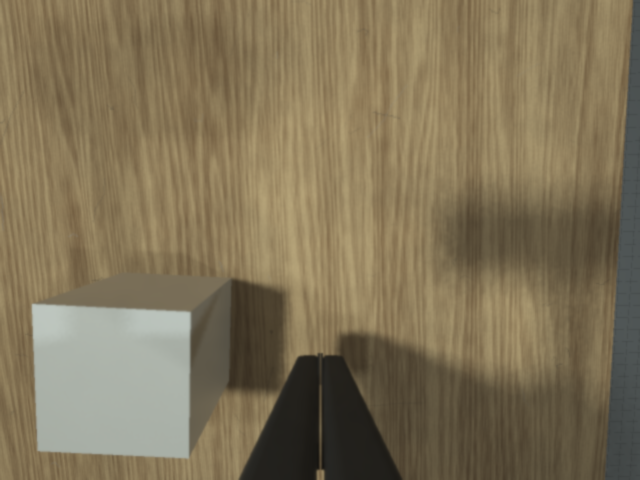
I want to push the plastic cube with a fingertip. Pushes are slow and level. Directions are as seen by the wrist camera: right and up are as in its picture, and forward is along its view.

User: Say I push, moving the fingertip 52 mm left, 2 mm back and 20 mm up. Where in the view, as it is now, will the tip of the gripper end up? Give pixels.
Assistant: [173, 311]

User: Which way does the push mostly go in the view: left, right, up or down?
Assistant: left

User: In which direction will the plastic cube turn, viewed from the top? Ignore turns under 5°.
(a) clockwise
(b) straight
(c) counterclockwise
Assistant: c

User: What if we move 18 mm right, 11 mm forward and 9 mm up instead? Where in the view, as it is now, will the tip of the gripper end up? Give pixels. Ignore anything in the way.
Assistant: [366, 331]

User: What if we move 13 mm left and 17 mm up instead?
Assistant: [284, 317]

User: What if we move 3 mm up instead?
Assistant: [320, 356]
